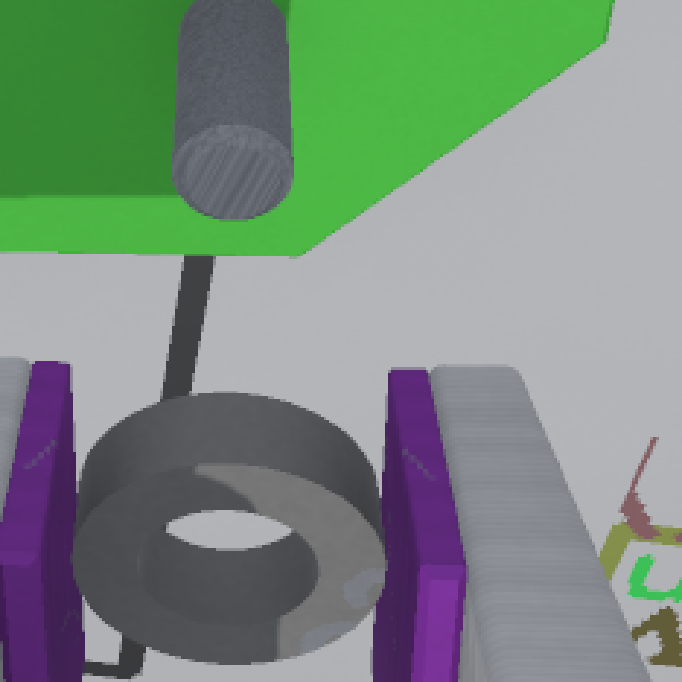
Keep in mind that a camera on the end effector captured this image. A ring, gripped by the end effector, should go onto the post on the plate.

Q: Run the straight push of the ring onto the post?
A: Yes. It's lined up and straight, so push it straight on.
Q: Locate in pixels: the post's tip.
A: (232, 183)
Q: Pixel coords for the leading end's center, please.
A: (227, 494)
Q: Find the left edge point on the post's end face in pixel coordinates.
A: (186, 182)
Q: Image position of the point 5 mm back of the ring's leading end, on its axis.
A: (227, 559)
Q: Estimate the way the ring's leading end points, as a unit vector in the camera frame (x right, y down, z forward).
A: [0.09, -0.60, 0.80]
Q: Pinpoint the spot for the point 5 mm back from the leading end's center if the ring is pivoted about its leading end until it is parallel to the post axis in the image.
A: (226, 559)
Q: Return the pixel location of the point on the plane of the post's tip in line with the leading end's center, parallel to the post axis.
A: (228, 180)
